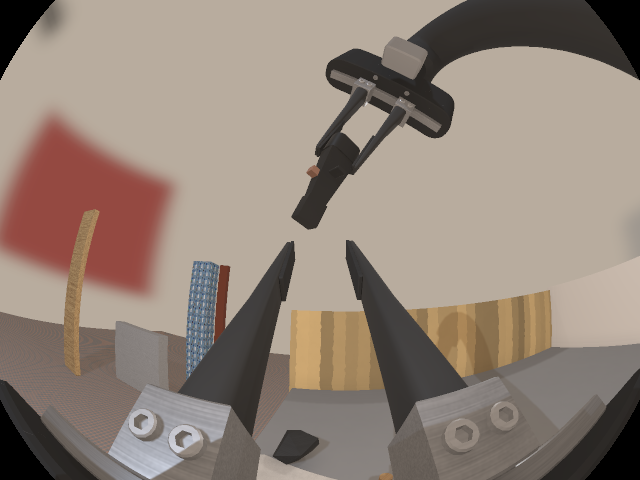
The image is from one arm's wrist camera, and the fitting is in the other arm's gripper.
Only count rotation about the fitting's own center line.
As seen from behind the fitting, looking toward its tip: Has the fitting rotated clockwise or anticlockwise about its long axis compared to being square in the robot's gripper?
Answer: anticlockwise
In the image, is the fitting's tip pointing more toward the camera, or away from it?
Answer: toward
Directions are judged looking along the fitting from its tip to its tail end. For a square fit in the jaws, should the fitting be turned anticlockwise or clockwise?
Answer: anticlockwise
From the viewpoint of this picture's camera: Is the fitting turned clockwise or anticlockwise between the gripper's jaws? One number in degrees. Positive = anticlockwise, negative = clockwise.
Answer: -30
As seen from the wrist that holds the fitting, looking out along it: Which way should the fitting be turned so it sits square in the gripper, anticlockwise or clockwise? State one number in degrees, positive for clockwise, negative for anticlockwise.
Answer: 30
